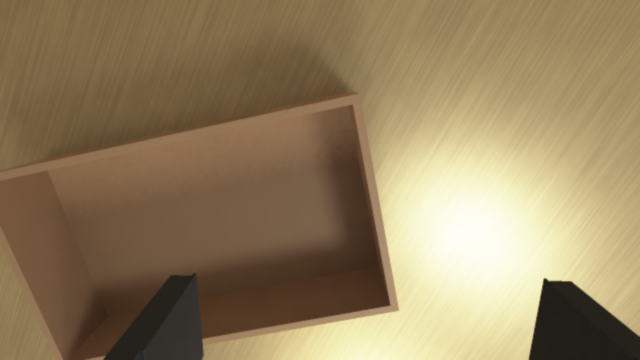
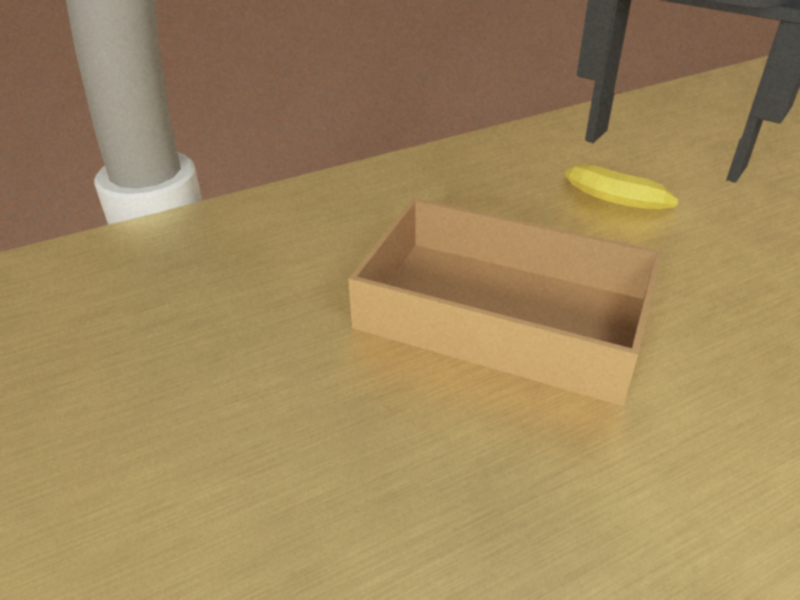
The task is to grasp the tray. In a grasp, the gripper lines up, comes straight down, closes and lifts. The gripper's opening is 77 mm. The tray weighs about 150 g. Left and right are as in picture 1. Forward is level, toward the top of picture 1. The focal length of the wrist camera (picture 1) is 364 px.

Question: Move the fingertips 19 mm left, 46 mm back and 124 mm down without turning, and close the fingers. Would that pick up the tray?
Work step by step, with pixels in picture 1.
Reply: Open fingertips: [244, 253] and [374, 254]
Their height above the table: 16 mm
Way in: a finger hits the tray at [383, 269].
Answer: No.

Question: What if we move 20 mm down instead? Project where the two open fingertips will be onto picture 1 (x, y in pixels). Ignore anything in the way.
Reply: [223, 272] and [496, 276]

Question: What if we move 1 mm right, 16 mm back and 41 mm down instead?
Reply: [246, 283] and [467, 286]
